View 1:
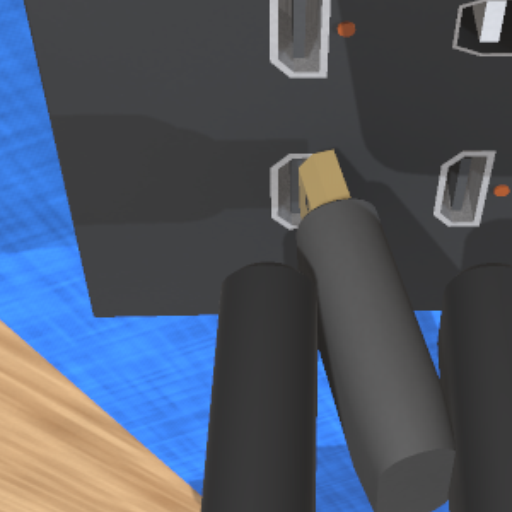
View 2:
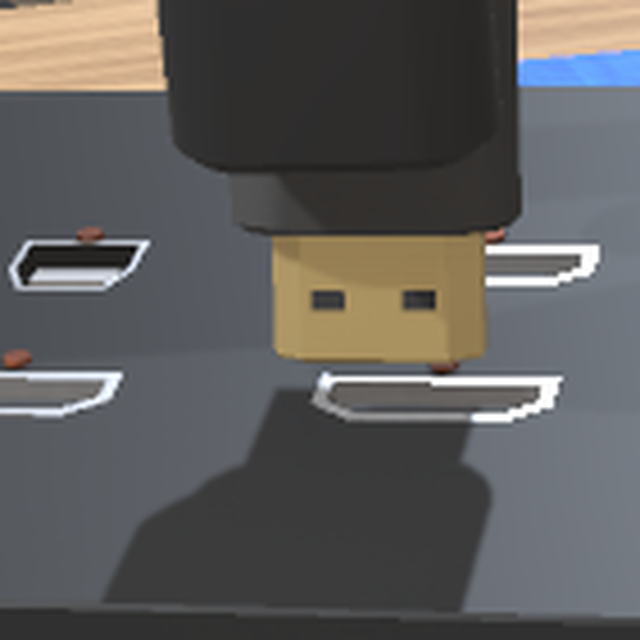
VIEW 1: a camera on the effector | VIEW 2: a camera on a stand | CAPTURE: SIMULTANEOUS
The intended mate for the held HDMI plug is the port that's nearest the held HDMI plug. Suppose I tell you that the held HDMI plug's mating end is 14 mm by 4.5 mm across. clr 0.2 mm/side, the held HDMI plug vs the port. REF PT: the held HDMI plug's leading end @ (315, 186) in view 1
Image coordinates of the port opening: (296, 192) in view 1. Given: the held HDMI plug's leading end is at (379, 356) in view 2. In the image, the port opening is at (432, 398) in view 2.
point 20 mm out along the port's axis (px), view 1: (300, 330)
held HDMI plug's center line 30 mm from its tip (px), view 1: (388, 404)
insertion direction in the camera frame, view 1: [-0.04, -0.69, 0.72]
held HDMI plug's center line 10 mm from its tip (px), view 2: (375, 209)
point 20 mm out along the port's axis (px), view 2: (411, 119)
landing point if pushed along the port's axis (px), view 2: (382, 382)
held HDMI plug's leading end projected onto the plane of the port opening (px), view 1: (315, 174)
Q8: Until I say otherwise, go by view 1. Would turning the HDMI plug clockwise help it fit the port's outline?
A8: Yes.
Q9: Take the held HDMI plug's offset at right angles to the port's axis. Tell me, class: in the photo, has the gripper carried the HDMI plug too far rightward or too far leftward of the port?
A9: It has carried it too far rightward.
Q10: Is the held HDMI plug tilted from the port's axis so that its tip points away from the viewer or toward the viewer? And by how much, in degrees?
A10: toward, 1°
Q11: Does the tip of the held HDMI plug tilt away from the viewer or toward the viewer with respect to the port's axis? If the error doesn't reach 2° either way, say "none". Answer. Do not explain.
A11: none
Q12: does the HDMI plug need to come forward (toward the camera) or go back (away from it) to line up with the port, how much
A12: back, 3.7 mm
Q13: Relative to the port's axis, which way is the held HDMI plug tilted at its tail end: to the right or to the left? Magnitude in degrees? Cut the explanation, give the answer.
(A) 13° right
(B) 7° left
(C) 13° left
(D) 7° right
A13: A
